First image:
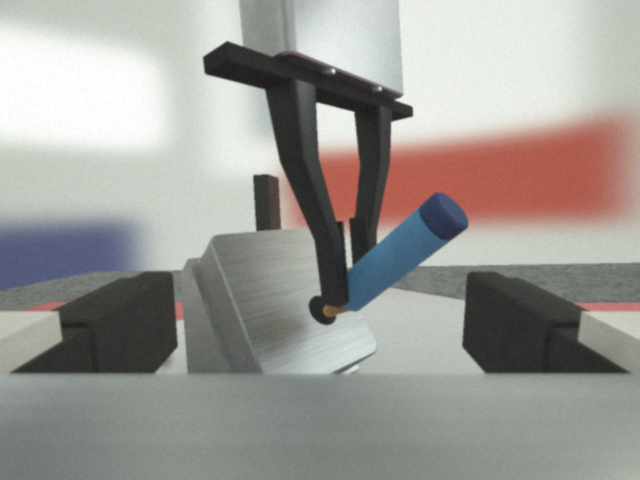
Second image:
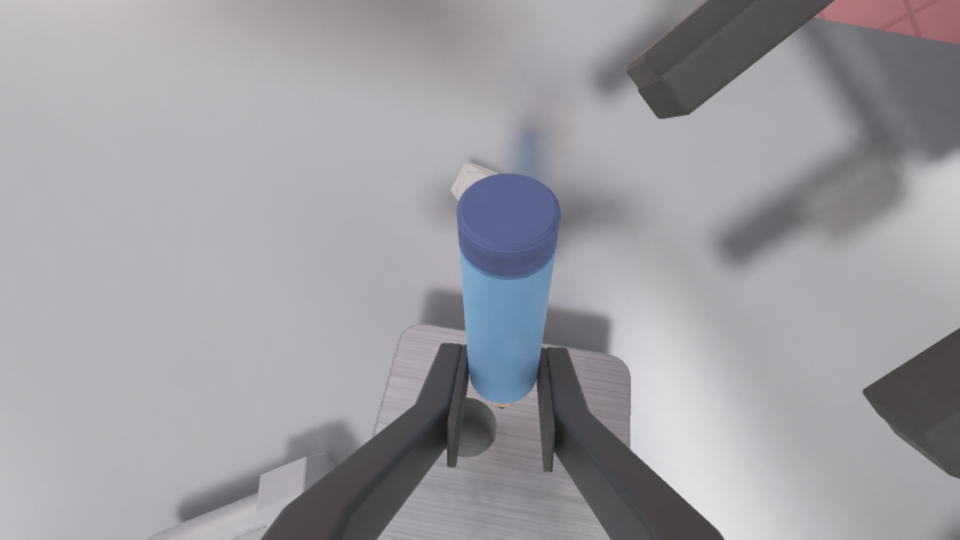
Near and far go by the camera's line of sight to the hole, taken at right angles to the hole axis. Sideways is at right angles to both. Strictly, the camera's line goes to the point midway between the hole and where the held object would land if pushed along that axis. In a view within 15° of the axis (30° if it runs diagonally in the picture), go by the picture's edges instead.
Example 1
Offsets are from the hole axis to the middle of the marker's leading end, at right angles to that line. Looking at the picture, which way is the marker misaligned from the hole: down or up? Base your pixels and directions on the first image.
Down

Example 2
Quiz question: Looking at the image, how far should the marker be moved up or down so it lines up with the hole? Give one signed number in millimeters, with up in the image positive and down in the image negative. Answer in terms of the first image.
+2.4 mm

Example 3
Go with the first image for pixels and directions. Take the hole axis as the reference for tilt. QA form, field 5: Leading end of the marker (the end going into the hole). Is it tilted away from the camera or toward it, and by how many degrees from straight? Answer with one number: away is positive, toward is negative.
-3°

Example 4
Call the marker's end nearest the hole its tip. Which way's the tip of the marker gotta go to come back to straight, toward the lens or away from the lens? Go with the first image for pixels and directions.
Away

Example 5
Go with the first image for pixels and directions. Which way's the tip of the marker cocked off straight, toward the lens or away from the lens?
Toward

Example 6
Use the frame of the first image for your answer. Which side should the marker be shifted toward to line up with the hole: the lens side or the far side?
the far side

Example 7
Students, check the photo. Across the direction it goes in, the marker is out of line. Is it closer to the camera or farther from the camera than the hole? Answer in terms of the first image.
Closer

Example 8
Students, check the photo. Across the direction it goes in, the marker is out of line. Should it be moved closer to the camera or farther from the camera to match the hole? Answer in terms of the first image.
Farther
